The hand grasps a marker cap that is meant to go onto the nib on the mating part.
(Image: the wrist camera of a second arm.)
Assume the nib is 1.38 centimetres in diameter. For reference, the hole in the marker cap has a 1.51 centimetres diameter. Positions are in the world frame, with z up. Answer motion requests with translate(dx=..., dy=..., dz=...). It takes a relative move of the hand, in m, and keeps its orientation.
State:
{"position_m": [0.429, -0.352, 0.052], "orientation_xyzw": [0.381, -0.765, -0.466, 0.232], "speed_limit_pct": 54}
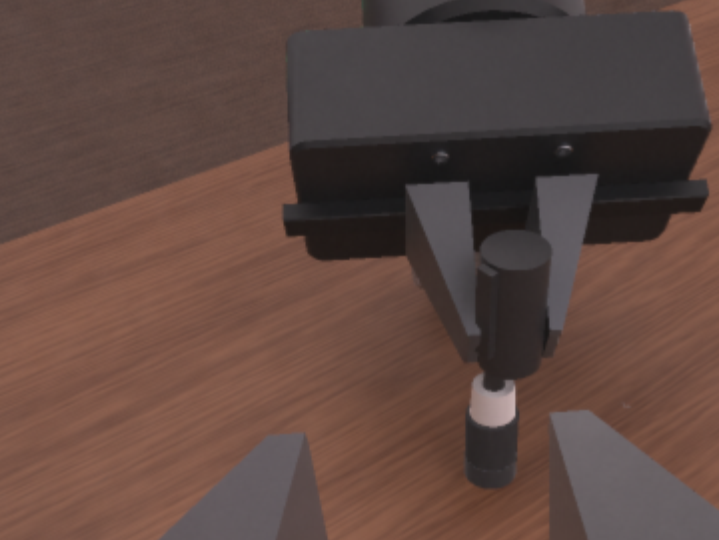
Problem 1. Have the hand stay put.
translate(dx=0.000, dy=0.000, dz=0.000)

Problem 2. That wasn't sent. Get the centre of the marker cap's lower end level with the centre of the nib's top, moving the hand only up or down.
translate(dx=0.000, dy=0.000, dz=-0.002)
